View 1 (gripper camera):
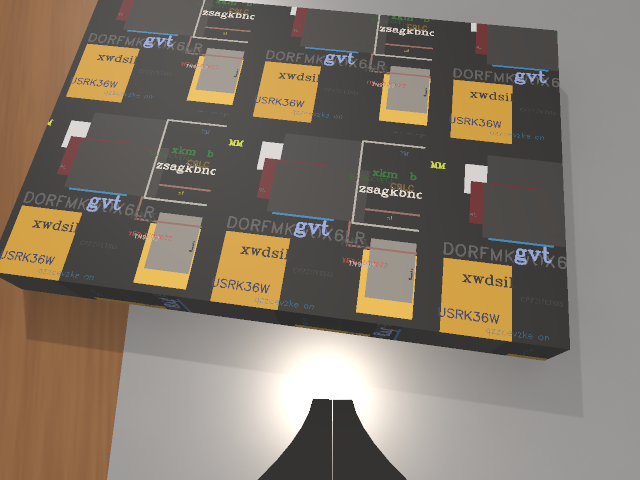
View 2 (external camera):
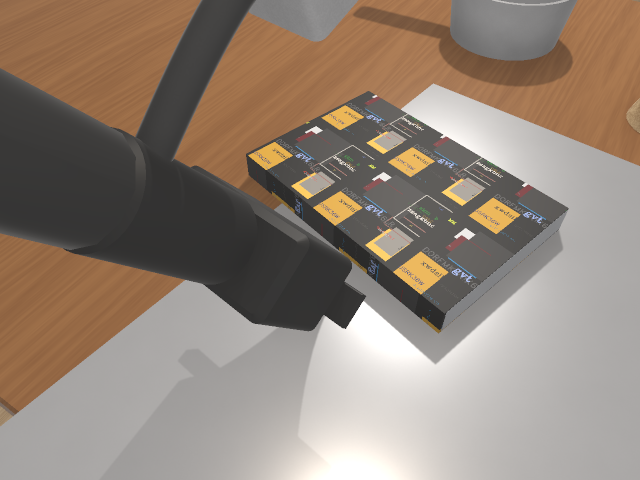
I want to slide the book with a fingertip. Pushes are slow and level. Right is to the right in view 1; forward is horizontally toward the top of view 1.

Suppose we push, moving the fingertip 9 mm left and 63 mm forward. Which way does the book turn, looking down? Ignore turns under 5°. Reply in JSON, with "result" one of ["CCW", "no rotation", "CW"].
{"result": "no rotation"}

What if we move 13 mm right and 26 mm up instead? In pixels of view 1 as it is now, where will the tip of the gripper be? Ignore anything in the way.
[380, 406]

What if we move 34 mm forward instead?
[331, 310]
